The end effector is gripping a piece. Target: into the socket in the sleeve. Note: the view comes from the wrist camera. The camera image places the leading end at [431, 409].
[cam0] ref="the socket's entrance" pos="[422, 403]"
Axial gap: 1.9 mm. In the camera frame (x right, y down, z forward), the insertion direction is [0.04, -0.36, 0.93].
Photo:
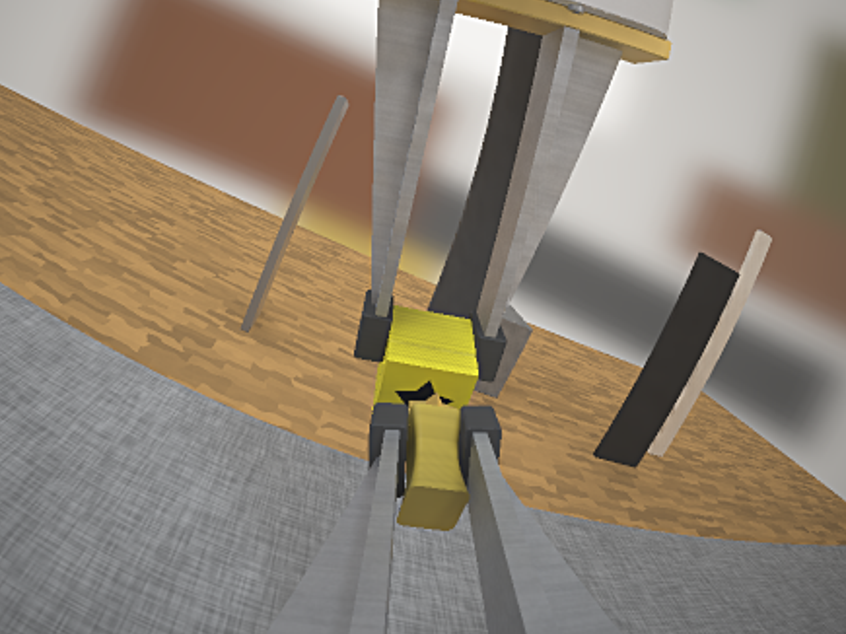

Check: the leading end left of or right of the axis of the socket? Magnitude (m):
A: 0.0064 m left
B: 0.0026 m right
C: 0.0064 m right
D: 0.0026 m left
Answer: B
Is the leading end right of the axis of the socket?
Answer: yes
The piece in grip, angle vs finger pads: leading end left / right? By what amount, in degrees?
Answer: 0°
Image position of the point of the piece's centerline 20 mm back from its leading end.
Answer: [431, 459]
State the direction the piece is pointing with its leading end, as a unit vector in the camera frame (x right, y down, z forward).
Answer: [0.04, -0.36, 0.93]
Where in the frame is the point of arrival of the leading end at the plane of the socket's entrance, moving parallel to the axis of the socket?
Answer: [431, 405]
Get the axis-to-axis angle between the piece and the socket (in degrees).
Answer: 0
